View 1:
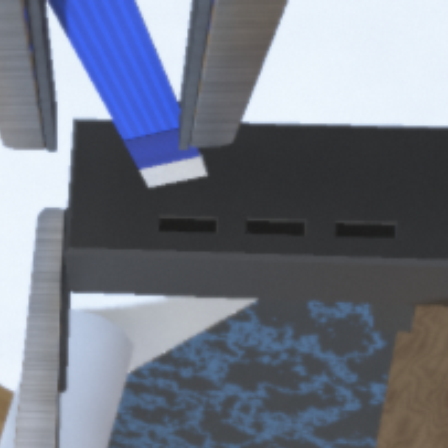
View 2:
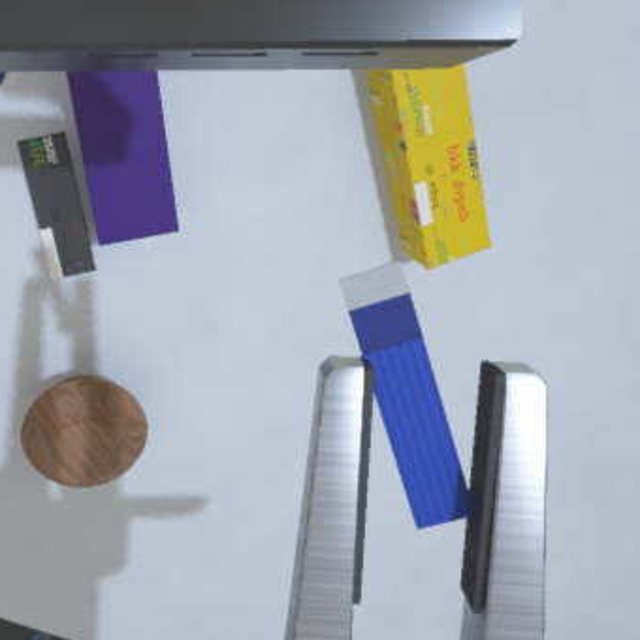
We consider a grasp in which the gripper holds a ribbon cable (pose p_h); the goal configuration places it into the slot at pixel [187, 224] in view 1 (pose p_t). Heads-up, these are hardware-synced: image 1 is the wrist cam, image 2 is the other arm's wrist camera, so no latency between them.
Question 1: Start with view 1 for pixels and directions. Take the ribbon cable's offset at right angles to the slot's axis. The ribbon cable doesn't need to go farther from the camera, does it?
Yes, it does.
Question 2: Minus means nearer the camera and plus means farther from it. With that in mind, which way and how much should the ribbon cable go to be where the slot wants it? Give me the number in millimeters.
+8 mm
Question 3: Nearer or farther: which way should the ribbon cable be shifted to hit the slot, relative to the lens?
Farther
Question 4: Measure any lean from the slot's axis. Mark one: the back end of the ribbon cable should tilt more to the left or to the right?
right
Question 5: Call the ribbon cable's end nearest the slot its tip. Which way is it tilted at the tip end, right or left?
right
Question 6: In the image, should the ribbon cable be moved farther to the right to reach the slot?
Yes
